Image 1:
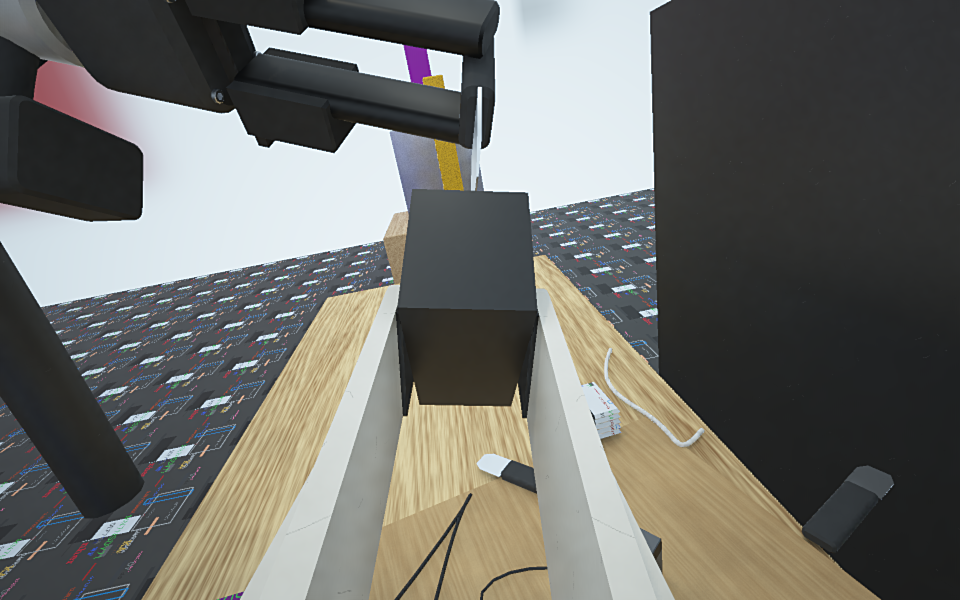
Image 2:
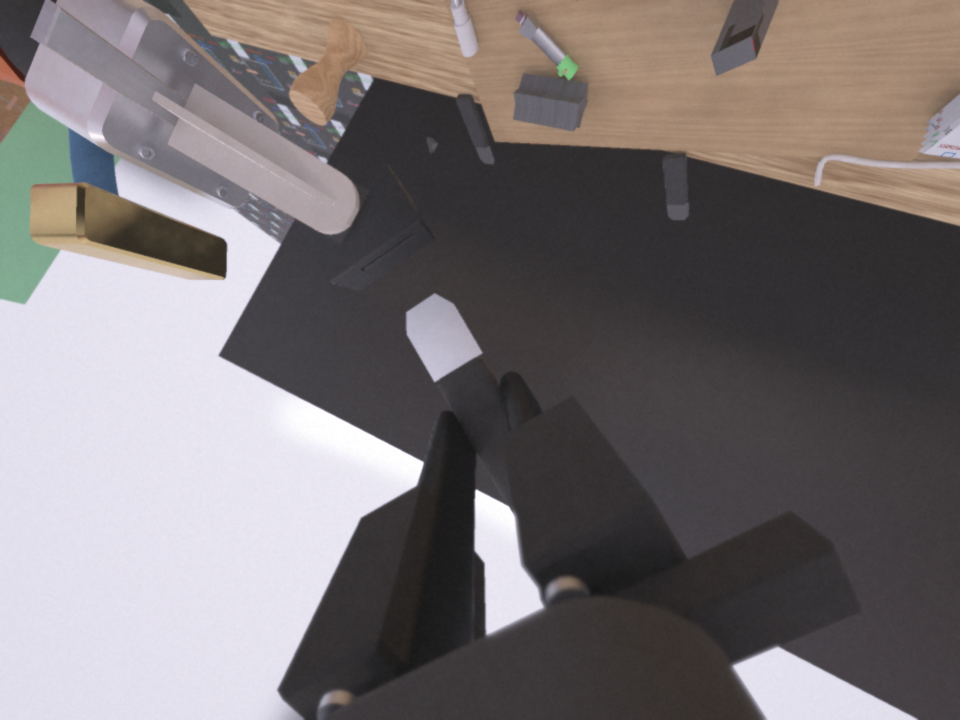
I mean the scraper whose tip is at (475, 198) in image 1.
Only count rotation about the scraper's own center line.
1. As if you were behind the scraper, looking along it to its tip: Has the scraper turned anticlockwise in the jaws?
yes

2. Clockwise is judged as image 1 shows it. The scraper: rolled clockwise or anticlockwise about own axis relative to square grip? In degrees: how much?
3 degrees clockwise

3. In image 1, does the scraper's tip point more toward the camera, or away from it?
toward
